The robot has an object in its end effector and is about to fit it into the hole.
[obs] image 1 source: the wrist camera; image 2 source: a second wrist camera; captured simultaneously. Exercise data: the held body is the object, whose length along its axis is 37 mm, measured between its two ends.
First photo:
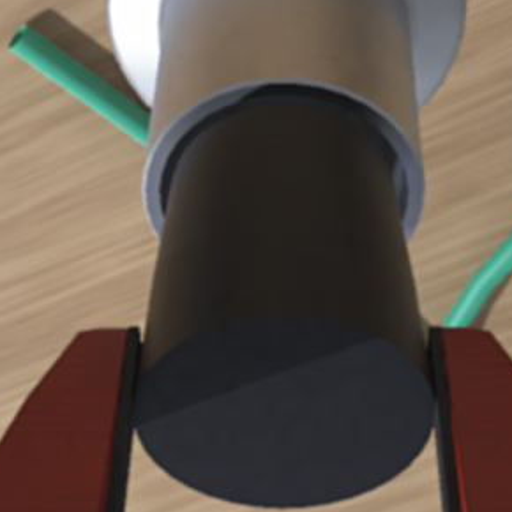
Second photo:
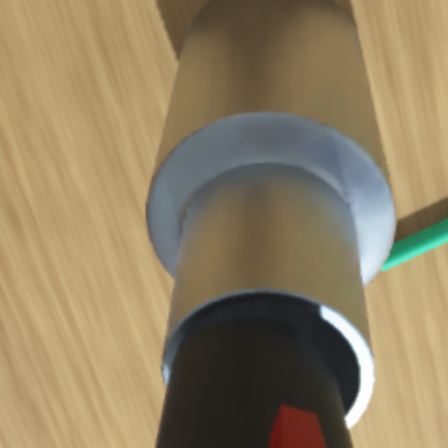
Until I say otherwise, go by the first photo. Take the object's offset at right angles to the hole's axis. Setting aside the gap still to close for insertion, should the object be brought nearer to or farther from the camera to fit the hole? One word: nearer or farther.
farther
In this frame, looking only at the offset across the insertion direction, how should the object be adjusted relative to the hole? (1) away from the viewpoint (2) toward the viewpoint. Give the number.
1
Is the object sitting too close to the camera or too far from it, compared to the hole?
Too close
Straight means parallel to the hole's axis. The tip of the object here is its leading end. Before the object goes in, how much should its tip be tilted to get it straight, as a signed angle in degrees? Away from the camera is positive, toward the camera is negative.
+3°
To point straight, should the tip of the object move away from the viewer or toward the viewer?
away
